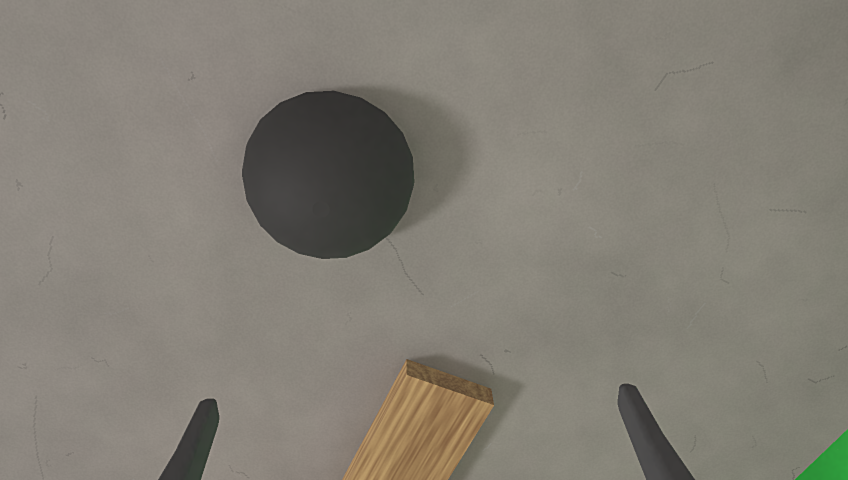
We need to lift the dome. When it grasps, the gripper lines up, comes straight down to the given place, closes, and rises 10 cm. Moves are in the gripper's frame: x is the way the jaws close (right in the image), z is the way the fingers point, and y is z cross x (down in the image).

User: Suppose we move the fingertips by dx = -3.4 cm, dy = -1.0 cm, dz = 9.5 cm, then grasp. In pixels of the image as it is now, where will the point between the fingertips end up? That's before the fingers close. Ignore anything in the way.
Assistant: (293, 161)

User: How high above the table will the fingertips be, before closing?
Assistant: 1.6 cm

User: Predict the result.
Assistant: It slips out of the fingers as they lift.

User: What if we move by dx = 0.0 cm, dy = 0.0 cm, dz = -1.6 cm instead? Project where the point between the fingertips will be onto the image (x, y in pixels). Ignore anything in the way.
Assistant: (421, 470)

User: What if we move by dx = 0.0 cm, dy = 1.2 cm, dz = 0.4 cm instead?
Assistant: (420, 440)

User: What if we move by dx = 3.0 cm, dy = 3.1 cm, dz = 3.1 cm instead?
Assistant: (549, 416)

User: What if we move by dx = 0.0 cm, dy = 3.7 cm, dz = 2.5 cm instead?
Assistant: (420, 456)

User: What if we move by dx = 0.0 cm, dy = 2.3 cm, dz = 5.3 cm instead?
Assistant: (416, 336)

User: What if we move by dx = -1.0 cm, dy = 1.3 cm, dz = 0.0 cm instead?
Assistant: (366, 460)
